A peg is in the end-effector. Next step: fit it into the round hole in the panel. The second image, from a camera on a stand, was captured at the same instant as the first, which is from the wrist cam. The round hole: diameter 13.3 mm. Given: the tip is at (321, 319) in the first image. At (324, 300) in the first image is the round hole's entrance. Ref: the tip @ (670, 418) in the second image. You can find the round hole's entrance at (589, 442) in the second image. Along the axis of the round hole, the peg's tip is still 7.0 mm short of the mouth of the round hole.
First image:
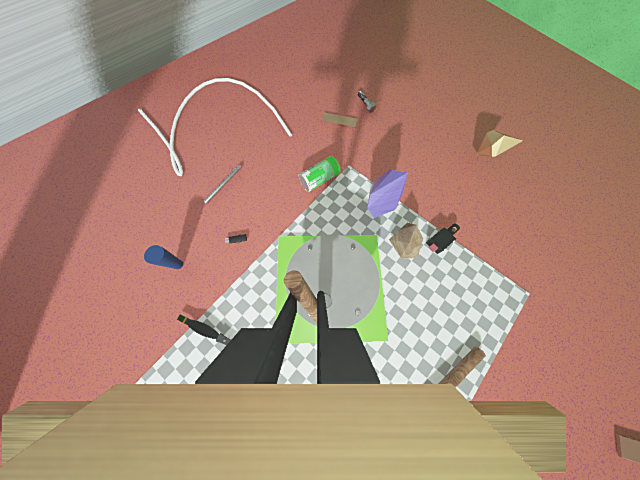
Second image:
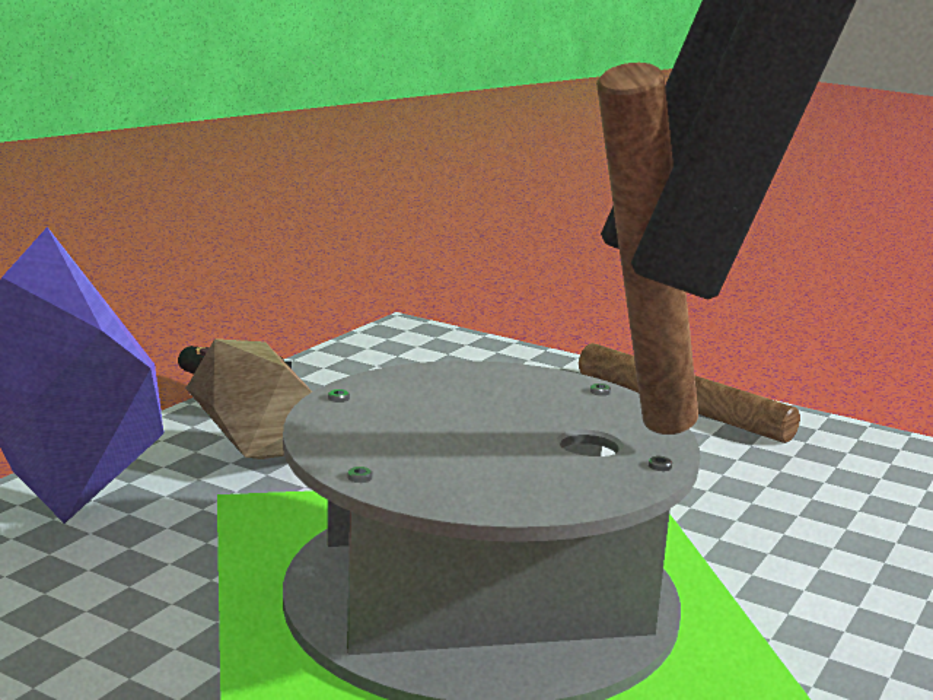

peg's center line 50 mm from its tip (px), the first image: (306, 298)
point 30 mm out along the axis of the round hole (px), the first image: (326, 297)
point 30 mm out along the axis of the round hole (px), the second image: (601, 315)
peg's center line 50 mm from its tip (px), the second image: (648, 229)
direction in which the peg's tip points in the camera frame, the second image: [0.19, 0.79, 0.59]
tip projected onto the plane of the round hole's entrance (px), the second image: (667, 447)
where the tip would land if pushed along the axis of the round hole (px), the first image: (321, 319)
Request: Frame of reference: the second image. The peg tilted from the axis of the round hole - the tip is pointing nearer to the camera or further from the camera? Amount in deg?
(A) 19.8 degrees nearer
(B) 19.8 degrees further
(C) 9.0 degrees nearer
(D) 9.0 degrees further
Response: B
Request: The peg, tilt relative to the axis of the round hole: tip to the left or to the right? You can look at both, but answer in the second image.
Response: right
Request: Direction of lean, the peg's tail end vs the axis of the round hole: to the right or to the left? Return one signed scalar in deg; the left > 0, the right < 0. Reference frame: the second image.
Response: 10.5
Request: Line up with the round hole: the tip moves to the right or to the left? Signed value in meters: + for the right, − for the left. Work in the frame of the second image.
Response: -0.017
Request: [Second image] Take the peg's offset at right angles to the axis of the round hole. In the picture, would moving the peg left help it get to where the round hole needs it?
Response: Yes
